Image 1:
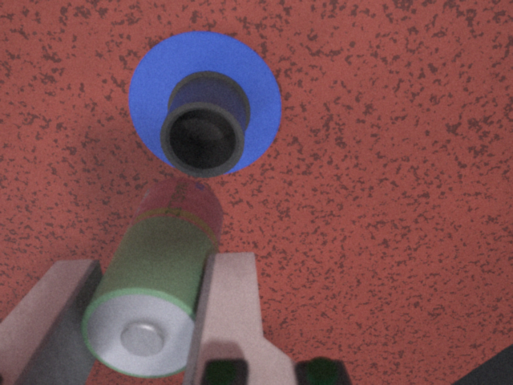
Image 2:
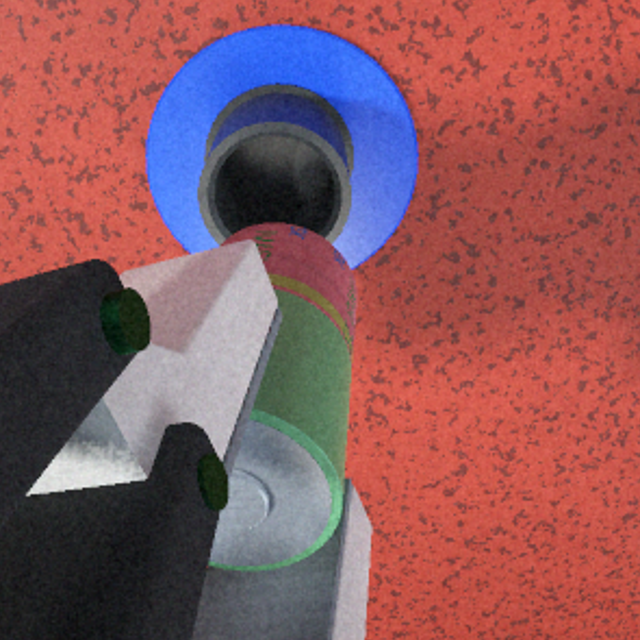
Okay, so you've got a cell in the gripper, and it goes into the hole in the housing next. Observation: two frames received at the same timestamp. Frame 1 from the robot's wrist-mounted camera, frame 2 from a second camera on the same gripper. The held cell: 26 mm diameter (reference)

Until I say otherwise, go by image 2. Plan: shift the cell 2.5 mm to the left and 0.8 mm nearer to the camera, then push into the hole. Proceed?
Not yet. Tilt the cell's rear end 5 degrees to the right and 2 degrees nearer to the camera, pivoting on its tip. Then make that move, and push it straight in.
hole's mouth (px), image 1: [202, 142]
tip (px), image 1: [181, 214]
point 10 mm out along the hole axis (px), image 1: [199, 154]
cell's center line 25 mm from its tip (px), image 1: [166, 263]
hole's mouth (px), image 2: [274, 197]
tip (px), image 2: [279, 294]
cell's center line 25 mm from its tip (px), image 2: [258, 377]
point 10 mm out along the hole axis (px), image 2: [272, 213]
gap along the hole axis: 45.2 mm
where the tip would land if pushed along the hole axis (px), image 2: [285, 202]
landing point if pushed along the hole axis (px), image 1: [198, 146]
